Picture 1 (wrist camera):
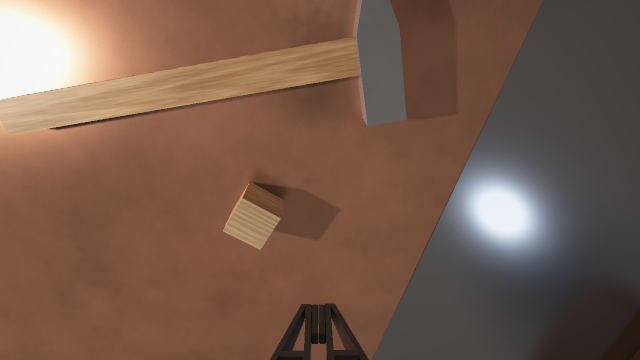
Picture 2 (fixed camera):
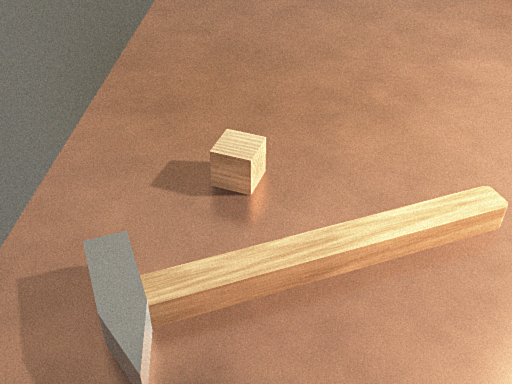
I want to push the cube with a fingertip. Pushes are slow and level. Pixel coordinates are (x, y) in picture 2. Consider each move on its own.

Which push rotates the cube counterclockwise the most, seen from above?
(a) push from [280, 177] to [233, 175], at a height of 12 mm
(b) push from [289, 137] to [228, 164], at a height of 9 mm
(b)
